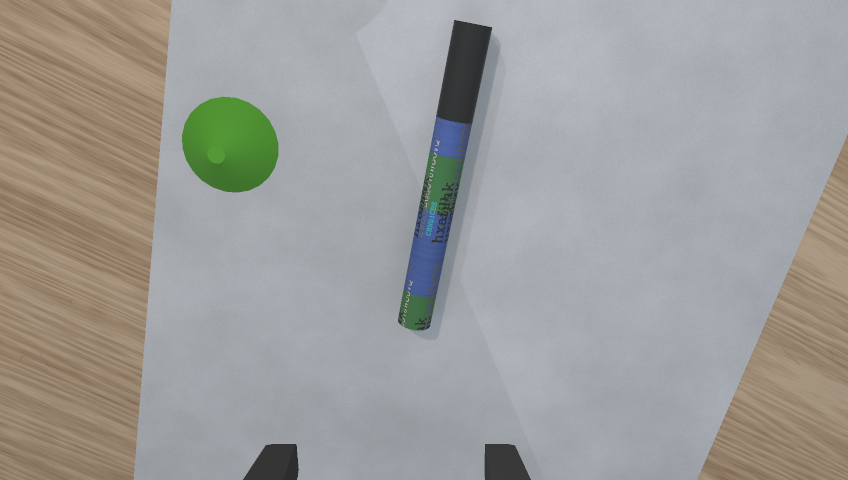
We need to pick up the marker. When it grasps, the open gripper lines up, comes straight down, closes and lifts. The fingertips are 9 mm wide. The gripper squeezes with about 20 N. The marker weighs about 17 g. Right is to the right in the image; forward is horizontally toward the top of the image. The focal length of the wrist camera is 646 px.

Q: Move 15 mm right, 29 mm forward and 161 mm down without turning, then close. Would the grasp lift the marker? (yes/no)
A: yes

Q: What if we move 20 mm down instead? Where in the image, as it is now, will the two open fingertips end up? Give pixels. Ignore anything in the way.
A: (312, 408) and (478, 408)

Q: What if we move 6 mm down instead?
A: (302, 441) and (482, 441)

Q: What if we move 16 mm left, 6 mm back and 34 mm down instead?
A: (267, 396) and (420, 396)

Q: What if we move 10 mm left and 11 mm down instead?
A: (267, 427) and (442, 427)

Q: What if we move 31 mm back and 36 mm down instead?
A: (327, 465) and (472, 466)

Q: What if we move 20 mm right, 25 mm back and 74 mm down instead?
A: (399, 381) and (523, 381)

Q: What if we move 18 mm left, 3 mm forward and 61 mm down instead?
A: (278, 326) and (414, 326)
